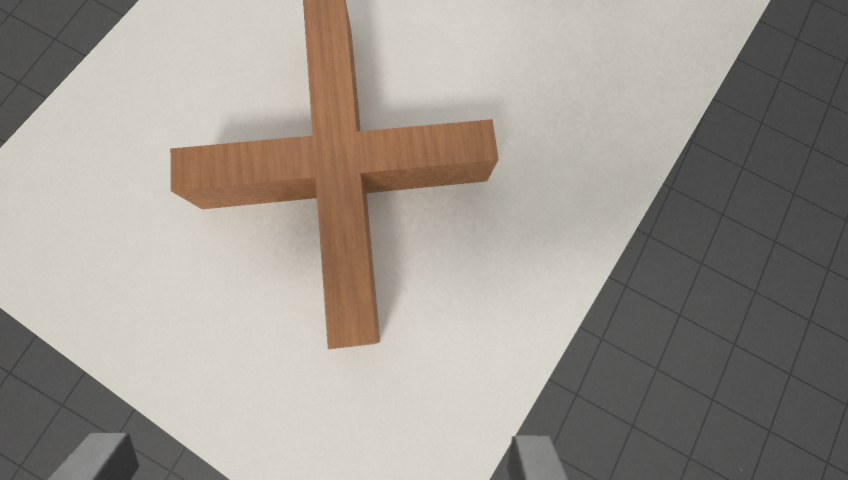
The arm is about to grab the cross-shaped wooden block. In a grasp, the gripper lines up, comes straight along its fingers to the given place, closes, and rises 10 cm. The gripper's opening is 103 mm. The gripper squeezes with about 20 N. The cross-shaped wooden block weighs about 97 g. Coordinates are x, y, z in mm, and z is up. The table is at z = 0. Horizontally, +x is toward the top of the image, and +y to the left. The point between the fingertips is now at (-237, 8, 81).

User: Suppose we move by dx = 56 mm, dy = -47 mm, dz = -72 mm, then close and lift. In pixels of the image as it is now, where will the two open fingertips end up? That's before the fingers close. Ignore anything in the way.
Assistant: (348, 277) and (571, 281)

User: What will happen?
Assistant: A finger hits the cross-shaped wooden block on the way in.

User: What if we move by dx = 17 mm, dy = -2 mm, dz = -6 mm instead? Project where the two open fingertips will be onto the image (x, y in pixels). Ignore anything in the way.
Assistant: (160, 381) and (509, 385)
